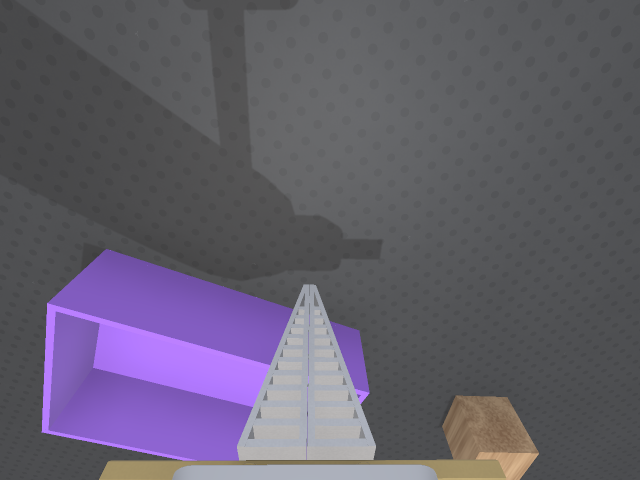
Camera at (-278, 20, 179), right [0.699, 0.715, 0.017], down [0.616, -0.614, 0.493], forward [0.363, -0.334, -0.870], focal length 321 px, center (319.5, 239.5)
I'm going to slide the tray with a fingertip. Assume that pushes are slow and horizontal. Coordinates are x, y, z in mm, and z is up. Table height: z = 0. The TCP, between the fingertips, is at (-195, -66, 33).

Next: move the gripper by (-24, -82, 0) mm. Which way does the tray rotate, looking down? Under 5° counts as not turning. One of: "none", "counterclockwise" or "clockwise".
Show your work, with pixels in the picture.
The push goes from (309, 293) to (191, 344).
In the picture, it goes mostly left.
The center of mass is at (214, 368). Projected to the push's height, it's at (208, 385).
The push's line passes above the center of mass.
Pushing left, above the center of mass, turns it counterclockwise.
Answer: counterclockwise

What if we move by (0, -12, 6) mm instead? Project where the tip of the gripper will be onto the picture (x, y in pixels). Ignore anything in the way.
(295, 312)

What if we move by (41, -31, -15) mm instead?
(320, 338)

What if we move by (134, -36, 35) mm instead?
(413, 466)

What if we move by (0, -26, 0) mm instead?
(279, 317)
